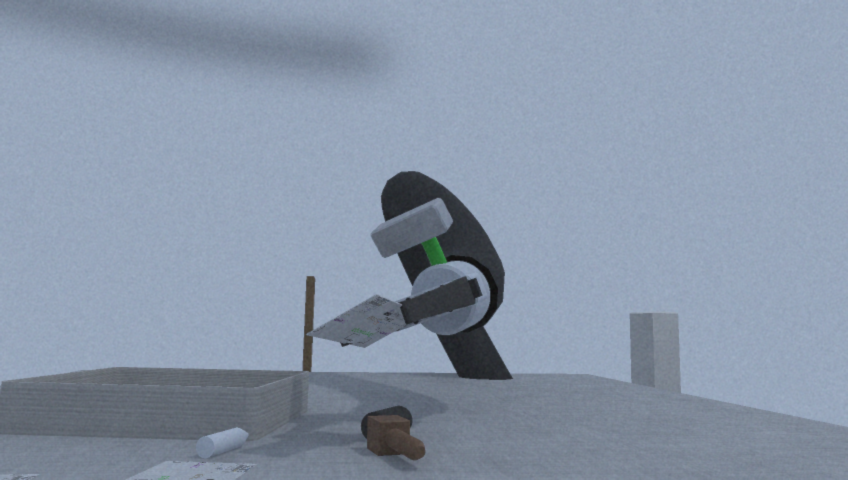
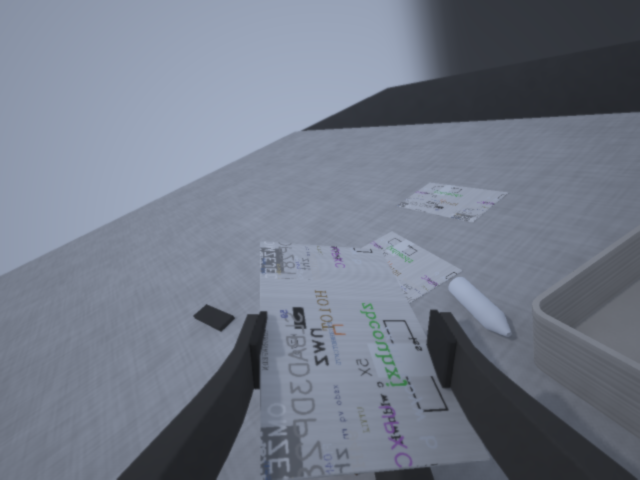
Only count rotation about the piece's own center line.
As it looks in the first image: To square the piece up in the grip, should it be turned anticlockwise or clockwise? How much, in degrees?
clockwise, 12 degrees
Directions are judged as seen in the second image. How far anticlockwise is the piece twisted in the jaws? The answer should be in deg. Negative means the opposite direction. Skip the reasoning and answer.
-12
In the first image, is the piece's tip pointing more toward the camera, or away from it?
toward
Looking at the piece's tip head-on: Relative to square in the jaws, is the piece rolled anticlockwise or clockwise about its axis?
anticlockwise
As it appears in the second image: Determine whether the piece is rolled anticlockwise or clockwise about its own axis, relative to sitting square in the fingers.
clockwise
